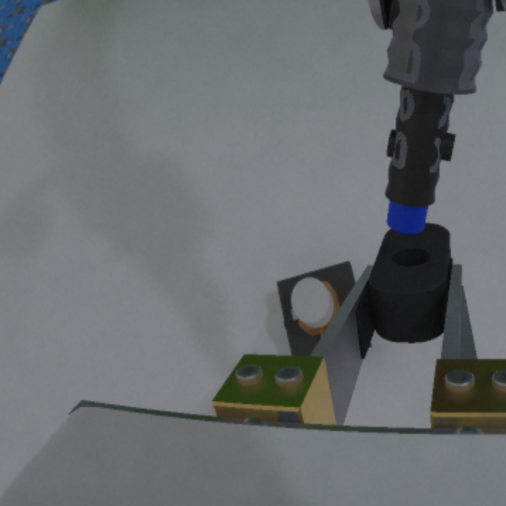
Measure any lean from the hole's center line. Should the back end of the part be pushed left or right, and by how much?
Left, 11°
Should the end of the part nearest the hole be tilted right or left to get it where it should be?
right
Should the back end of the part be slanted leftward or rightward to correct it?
It should be slanted leftward.
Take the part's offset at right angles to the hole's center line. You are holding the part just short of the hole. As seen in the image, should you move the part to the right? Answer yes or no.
Yes
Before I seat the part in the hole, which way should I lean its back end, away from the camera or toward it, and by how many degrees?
Away from the camera, by 3 degrees.
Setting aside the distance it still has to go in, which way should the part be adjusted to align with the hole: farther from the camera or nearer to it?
Farther
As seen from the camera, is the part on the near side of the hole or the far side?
near
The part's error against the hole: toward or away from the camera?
Toward
